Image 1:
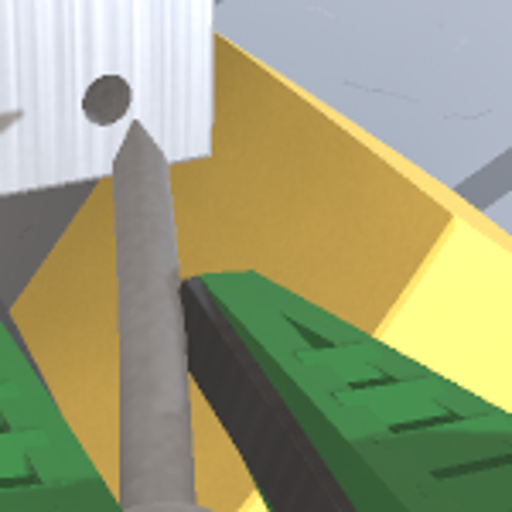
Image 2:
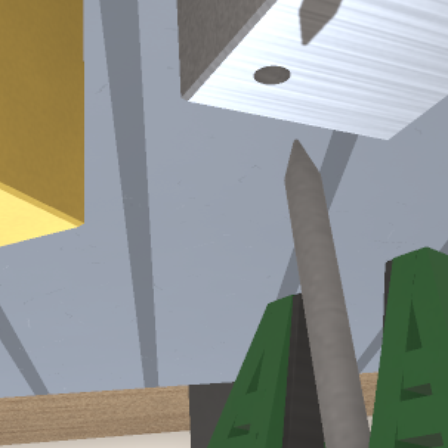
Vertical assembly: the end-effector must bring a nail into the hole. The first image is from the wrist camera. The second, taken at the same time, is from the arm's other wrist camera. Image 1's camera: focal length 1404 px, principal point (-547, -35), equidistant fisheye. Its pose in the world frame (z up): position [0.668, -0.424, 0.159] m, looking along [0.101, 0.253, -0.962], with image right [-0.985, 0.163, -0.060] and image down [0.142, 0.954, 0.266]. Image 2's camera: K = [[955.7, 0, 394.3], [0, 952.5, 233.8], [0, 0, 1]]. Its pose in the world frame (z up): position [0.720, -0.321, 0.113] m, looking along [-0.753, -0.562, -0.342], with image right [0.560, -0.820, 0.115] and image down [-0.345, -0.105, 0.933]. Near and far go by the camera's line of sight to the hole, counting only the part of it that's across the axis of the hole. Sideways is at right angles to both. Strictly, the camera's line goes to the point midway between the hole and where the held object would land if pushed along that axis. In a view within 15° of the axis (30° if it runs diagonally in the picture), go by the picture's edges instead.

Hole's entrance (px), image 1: (107, 100)
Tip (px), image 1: (135, 122)
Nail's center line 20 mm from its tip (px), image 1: (148, 272)
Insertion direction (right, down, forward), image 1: [0.06, -0.27, 0.96]
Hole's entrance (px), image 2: (272, 75)
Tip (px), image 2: (296, 141)
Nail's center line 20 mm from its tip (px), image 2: (317, 262)
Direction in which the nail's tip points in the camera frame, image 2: [-0.18, -0.74, 0.64]
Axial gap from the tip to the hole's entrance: 9.7 mm
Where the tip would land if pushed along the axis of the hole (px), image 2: (290, 73)
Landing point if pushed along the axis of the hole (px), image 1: (93, 81)
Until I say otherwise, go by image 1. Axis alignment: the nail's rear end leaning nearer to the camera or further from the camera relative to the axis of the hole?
Nearer
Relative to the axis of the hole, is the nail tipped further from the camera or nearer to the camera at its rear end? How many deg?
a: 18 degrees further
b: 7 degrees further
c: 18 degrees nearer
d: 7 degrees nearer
d
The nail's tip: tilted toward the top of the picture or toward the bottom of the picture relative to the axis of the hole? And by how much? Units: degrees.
20 degrees up
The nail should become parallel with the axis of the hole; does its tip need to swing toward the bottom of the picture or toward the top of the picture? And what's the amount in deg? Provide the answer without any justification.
20 degrees down
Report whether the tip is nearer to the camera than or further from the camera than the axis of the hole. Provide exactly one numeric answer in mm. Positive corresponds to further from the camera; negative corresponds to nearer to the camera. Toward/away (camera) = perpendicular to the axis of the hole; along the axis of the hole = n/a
-2.3
